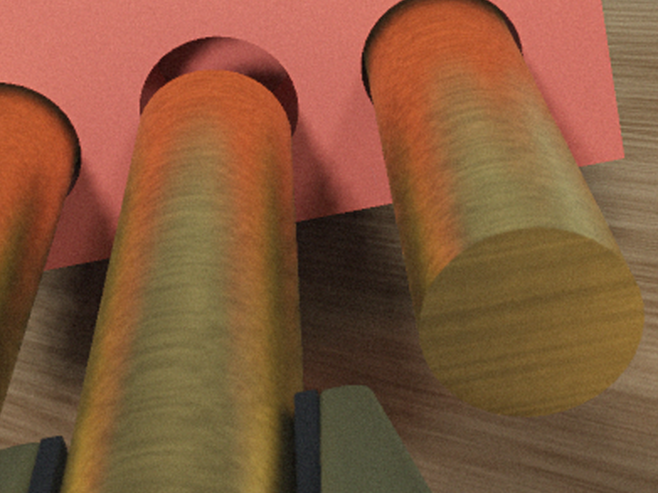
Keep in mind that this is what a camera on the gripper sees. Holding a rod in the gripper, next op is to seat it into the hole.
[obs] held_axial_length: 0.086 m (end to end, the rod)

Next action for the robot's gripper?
It's lined up and straight, so push it straight in.

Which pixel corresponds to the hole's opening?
[219, 109]

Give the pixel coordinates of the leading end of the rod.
[214, 139]

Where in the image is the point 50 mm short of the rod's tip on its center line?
[195, 370]

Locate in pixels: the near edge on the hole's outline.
[224, 36]

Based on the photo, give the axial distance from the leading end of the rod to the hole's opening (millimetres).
9.1 mm

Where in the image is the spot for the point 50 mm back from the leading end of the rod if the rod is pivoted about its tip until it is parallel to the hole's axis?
[195, 370]

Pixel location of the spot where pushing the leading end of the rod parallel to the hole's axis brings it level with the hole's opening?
[216, 111]

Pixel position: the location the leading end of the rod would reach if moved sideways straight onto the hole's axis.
[216, 138]
